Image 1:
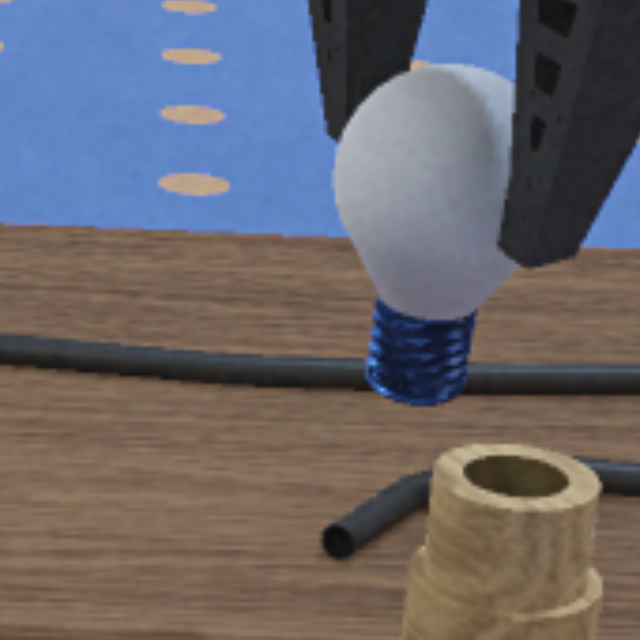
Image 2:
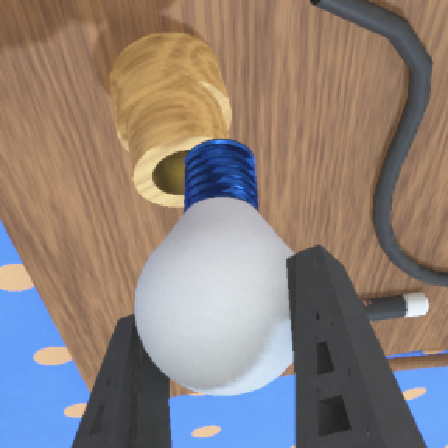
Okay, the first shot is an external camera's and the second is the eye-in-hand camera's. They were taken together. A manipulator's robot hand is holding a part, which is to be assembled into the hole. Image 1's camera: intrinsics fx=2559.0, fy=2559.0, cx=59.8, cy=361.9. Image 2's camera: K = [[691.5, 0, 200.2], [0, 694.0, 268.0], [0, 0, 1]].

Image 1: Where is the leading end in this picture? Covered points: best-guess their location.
[414, 381]
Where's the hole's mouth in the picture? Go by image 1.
[516, 476]
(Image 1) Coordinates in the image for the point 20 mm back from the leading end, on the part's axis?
[434, 254]
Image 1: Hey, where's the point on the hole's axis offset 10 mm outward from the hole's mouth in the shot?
[523, 408]
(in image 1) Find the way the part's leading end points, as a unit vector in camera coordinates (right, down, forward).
[-0.07, 0.85, 0.52]
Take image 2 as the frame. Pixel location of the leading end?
[220, 160]
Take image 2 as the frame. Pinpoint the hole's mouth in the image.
[185, 173]
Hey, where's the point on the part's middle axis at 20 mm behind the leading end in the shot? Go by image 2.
[221, 248]
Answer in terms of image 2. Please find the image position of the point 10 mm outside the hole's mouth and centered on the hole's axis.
[192, 209]
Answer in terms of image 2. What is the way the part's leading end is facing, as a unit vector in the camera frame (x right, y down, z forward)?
[0.00, -0.86, 0.52]
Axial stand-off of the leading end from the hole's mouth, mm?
10.7 mm
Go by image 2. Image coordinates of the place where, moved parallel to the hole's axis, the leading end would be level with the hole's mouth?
[210, 121]
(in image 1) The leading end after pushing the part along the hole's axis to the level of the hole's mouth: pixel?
[407, 453]
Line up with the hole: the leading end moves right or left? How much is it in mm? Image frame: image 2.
7.5 mm left
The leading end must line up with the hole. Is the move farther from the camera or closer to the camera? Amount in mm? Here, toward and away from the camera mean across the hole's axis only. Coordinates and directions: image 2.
13.6 mm farther
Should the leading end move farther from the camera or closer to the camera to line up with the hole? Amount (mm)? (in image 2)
13.6 mm farther
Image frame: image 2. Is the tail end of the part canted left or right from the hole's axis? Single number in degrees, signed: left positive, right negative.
10.1
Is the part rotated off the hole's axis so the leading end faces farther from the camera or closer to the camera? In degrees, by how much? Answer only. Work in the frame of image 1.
9.6° farther
